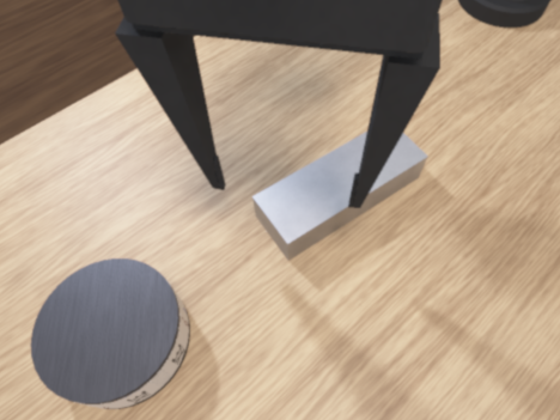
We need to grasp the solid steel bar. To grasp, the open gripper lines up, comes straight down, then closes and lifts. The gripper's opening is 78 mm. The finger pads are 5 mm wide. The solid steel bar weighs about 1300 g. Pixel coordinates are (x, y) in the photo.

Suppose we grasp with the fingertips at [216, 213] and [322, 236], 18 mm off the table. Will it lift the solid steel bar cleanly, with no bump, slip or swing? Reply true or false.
false
